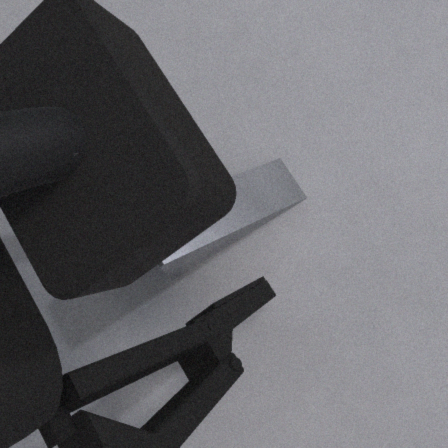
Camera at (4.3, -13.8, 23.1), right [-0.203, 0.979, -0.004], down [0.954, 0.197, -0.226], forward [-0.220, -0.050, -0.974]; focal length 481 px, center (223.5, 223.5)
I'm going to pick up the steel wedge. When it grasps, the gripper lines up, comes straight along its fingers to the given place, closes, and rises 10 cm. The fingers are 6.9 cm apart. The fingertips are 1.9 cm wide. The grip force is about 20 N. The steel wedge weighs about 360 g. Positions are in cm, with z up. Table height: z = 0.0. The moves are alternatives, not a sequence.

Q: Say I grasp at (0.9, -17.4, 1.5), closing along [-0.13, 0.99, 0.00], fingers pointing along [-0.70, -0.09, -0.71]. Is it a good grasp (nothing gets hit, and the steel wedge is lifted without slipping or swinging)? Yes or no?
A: No

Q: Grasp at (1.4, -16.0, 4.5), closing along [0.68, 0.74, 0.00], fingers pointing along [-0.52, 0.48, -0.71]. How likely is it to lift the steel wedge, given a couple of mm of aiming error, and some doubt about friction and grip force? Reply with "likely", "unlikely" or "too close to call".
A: too close to call

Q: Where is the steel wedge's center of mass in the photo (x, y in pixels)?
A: (206, 223)

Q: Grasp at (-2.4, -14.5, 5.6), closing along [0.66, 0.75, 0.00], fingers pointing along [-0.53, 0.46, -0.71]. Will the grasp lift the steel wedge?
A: No
